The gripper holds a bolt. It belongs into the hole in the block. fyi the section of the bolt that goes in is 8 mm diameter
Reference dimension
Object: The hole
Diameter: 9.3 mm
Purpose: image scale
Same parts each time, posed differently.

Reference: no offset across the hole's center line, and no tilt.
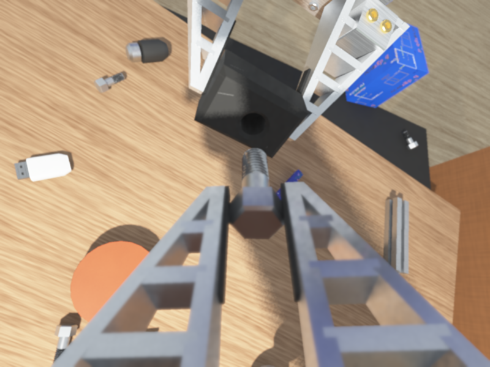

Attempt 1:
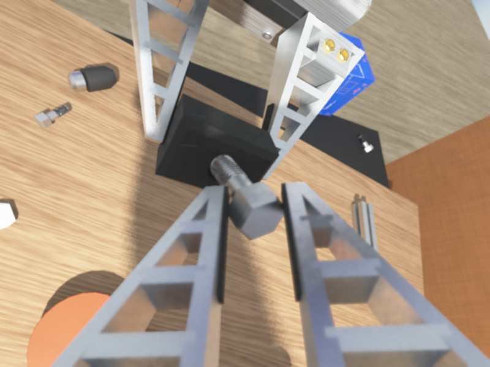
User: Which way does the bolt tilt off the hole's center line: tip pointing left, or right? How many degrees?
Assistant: left, 17 degrees

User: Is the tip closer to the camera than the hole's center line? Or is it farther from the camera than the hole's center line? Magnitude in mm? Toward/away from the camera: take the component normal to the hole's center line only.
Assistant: closer, 5.5 mm
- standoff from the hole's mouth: 2.3 mm

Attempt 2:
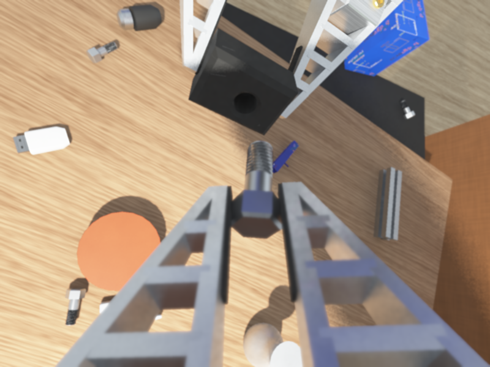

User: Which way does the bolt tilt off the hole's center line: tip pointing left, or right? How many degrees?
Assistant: right, 5 degrees

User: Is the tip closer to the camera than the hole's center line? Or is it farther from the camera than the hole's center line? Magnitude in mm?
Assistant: closer, 2.6 mm
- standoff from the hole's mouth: 28.0 mm

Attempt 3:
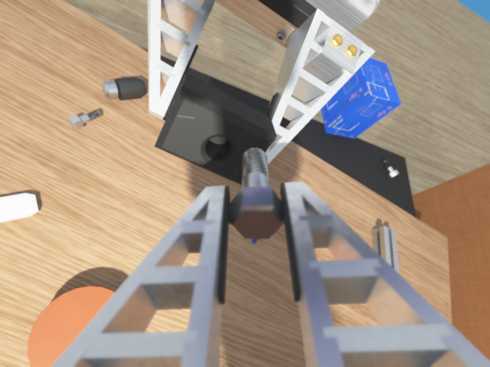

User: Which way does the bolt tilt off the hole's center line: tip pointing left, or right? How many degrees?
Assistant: right, 3 degrees

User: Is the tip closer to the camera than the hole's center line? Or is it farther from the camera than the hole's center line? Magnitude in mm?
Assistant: closer, 0.9 mm
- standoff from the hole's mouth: 7.5 mm

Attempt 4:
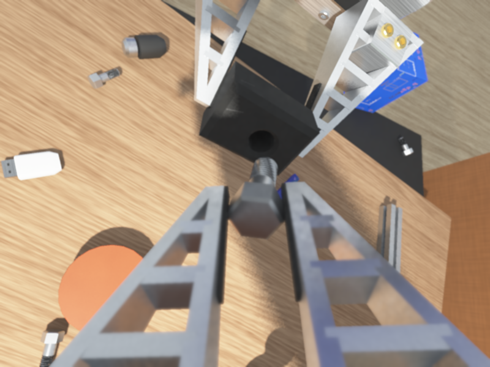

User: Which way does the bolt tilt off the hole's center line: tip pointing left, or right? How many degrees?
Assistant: right, 8 degrees

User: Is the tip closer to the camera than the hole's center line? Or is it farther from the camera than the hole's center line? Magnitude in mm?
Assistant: farther, 1.4 mm
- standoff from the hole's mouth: 11.1 mm

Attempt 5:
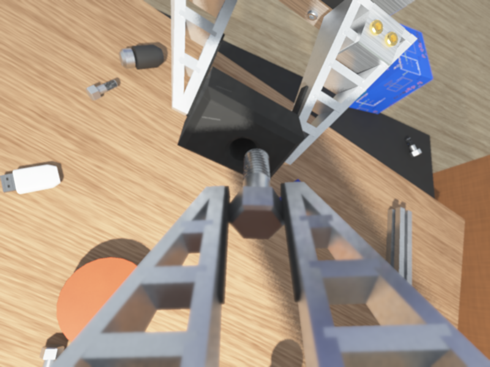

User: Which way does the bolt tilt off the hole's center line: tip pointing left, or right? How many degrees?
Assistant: right, 1 degree

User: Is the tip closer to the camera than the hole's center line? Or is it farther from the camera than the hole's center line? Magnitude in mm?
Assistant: closer, 0.3 mm
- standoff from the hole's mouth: 3.7 mm

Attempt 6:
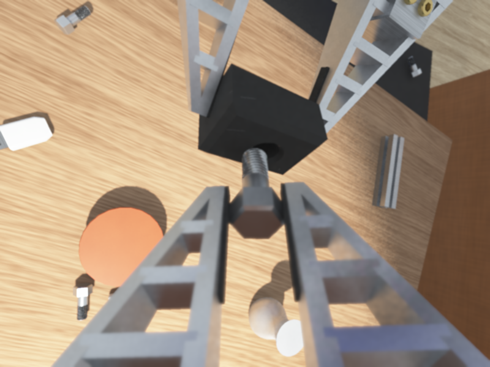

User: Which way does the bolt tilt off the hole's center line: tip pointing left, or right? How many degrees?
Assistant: right, 1 degree

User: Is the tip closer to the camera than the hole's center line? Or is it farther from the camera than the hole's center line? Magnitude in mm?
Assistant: closer, 1.9 mm
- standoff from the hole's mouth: 2.2 mm
